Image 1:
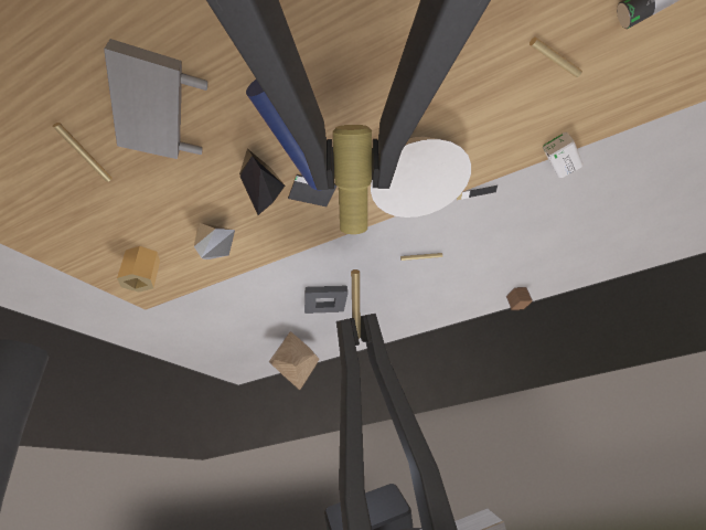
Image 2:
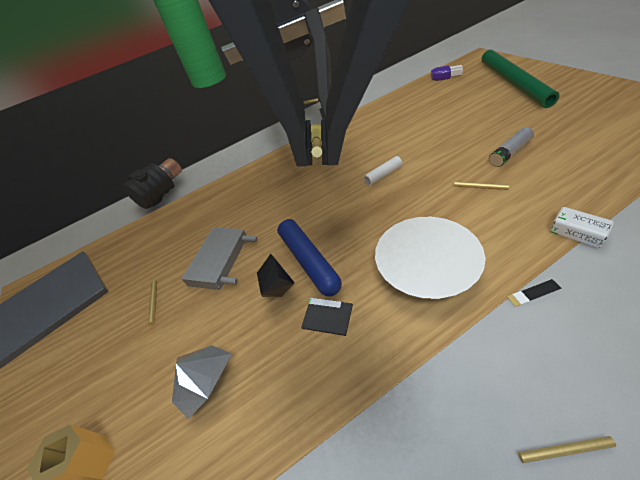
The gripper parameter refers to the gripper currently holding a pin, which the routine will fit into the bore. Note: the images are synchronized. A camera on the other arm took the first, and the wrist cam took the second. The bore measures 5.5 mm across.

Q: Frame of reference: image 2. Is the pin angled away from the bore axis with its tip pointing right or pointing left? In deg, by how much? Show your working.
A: Tip at (316, 142)
30 mm back along its center line: (316, 148)
If it were straight, that would be at (316, 148)
The difference has a component of 0.1 px right
At about 2.13 px/mm, that's 0.1 / 2.13 = 0.0 mm
Its rear end leans asin(0.0 / 30) = 0° that way
Final answer: 0°

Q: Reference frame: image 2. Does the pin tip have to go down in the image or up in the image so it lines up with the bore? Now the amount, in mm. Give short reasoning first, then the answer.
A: Tip at (316, 142), bore at (316, 141)
Gap along the axis ≈ 22.9 mm
Pushed straight in, it lands at (316, 138)
Its miss has a component of 2.7 px up in the image
Scale that way ≈ 1.67 px/mm
Offset = 2.7 / 1.67 = 1.6 mm
Final answer: Down, 1.6 mm
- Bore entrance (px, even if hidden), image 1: (353, 228)
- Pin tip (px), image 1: (355, 271)
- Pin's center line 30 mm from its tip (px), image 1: (356, 318)
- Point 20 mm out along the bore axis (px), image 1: (354, 265)
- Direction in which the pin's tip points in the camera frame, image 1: [-0.02, -0.86, -0.50]
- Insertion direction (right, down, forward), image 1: [-0.02, -0.86, -0.50]
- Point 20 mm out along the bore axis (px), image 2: (316, 144)
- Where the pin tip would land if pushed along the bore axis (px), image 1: (354, 229)
